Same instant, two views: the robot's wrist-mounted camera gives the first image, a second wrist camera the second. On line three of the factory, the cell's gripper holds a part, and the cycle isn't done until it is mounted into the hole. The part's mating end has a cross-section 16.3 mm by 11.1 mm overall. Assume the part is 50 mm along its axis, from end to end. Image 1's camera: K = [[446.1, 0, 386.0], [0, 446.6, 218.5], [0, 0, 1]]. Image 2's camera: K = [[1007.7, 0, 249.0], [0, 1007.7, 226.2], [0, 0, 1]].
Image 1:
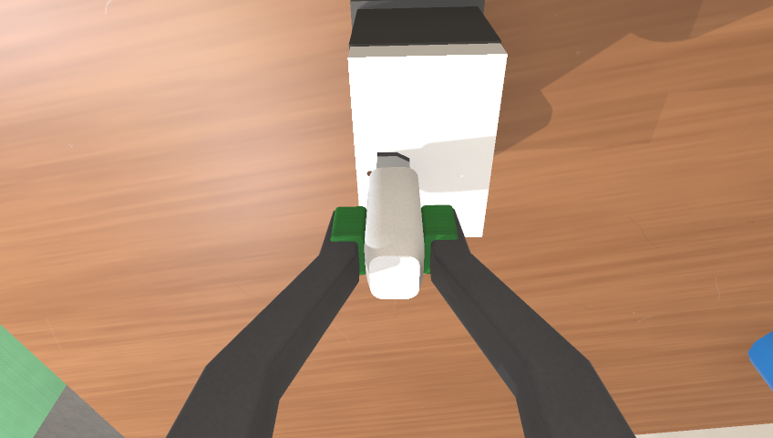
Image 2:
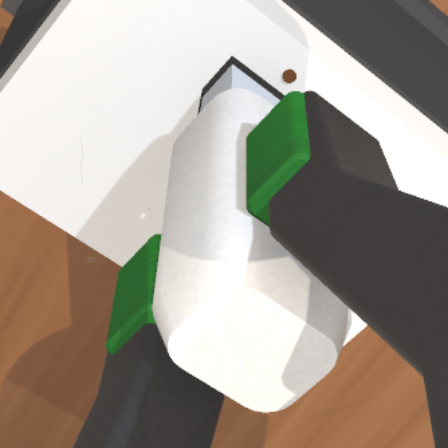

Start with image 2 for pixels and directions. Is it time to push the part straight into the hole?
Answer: Yes. It's lined up and straight, so push it straight in.
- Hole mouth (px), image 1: (393, 172)
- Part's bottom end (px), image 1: (393, 176)
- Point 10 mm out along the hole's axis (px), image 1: (394, 188)
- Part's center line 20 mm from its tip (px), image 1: (394, 210)
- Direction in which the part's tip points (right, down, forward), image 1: [0.01, -0.61, 0.79]
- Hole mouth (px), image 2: (251, 116)
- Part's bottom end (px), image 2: (251, 123)
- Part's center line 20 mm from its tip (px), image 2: (252, 197)
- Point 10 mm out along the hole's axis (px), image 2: (251, 150)
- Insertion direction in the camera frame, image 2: [0.00, -0.56, 0.83]
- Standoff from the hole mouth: 2 mm
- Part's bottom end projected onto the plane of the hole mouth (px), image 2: (251, 116)
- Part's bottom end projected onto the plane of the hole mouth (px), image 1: (393, 172)
